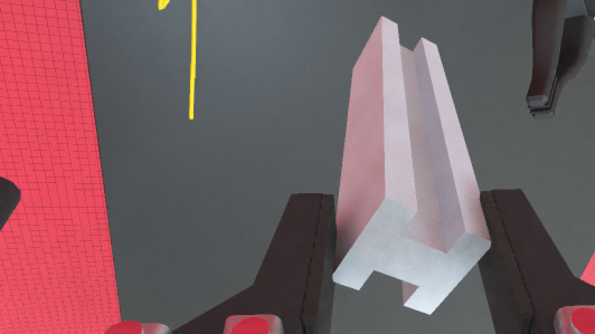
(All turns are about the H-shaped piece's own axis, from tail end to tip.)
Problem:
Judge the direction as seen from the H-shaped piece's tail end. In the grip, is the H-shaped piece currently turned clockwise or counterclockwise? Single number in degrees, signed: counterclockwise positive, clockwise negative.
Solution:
-29.0

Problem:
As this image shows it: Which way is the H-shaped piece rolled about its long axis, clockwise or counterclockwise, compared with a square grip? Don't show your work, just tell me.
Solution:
Clockwise

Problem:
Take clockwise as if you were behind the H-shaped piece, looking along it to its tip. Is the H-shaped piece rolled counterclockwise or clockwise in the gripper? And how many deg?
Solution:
Clockwise, 29.0°

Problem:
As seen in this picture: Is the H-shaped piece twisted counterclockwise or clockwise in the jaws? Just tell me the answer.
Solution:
Clockwise
